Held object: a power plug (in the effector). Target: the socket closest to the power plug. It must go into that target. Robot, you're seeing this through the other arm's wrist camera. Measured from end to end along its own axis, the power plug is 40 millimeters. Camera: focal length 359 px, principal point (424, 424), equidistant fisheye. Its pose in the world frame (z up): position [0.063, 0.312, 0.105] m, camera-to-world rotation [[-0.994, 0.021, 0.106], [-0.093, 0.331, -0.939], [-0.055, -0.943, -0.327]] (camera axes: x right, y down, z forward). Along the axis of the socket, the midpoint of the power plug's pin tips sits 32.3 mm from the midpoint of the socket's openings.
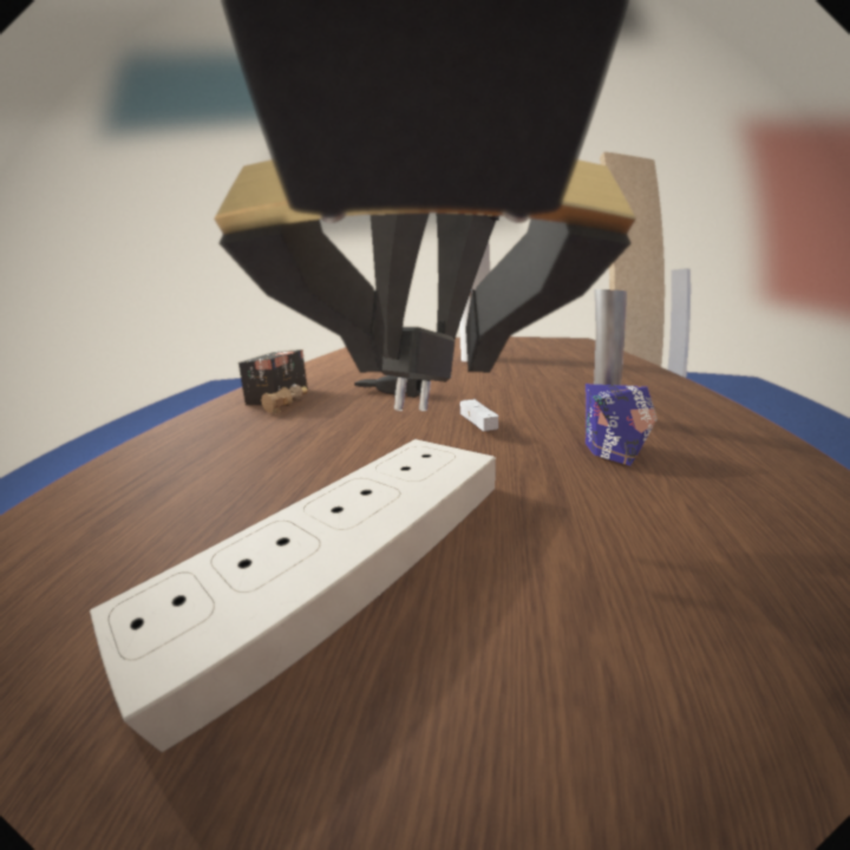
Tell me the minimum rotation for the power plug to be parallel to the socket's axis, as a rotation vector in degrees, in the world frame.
[-13, 9, 0]
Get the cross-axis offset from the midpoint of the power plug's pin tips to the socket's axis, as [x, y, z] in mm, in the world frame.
[0.3, -7.2, 0.0]
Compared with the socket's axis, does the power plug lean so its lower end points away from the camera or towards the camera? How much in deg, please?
Towards, 12°
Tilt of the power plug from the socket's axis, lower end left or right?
Left
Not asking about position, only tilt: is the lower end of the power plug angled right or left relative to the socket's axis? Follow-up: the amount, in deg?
Left, 11°
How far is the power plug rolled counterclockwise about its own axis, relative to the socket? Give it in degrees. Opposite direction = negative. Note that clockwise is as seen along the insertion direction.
-4
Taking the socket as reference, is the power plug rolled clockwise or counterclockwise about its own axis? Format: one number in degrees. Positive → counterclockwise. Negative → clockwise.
-4
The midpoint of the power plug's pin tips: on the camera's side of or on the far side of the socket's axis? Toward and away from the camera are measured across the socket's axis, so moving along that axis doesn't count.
Camera's side
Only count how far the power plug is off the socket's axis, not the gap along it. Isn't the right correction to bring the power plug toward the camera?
No
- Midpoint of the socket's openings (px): (416, 462)
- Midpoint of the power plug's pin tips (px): (411, 410)
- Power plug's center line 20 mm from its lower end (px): (416, 371)
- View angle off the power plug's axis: 85°
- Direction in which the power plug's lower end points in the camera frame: [-0.12, 0.99, 0.12]
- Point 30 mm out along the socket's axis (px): (412, 410)
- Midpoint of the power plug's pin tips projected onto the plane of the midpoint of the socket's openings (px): (415, 467)
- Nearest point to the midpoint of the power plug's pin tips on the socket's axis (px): (412, 406)
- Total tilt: 16°
